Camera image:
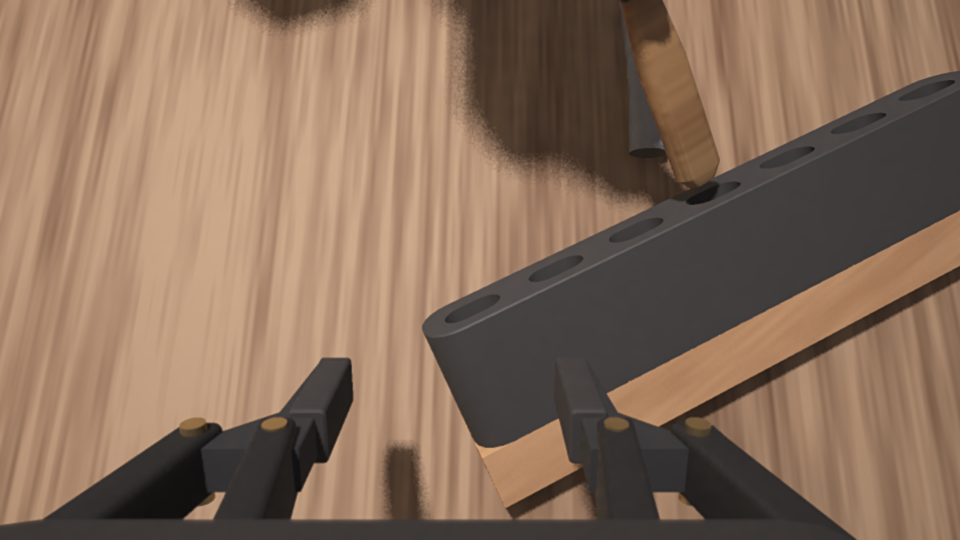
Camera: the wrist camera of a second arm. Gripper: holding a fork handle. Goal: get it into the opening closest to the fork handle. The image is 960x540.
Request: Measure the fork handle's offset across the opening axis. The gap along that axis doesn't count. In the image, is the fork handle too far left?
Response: Yes
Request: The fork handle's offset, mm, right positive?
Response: -2 mm
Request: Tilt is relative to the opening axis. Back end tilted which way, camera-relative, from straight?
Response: Toward the camera.
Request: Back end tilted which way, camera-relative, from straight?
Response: Toward the camera.
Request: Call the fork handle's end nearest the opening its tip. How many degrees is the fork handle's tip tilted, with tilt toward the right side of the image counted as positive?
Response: 2°
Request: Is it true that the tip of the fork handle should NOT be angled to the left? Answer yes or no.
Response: no
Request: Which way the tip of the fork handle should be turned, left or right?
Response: It should be turned to the left.
